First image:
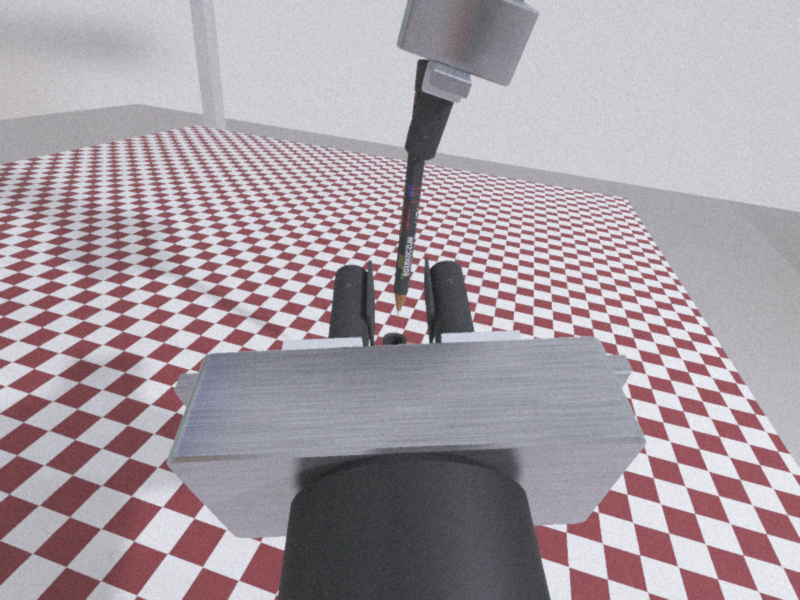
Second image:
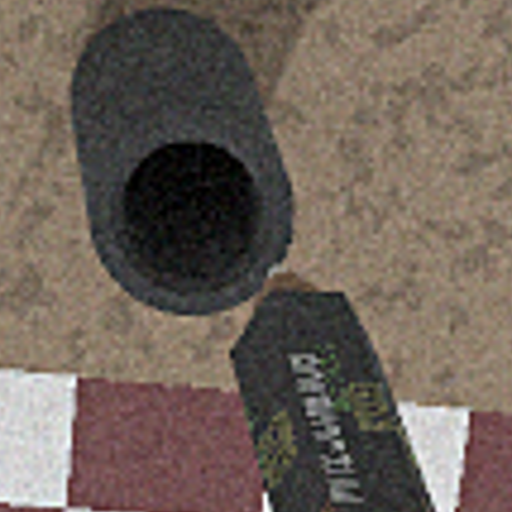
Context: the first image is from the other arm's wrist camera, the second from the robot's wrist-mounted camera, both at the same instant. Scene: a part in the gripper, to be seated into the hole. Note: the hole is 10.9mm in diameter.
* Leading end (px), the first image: (398, 315)
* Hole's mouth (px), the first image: (394, 339)
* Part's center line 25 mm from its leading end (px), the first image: (401, 282)
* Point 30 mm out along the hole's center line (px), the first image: (399, 301)
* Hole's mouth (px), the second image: (192, 214)
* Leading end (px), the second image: (277, 271)
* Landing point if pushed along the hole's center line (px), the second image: (258, 210)
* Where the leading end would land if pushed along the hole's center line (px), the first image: (395, 334)
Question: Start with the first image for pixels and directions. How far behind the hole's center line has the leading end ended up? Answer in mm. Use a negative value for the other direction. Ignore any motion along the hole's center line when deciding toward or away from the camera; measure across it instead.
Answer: 5.2
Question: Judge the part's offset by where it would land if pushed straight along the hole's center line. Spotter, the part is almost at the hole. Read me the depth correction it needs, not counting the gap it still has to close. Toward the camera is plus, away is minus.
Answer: +5.2 mm
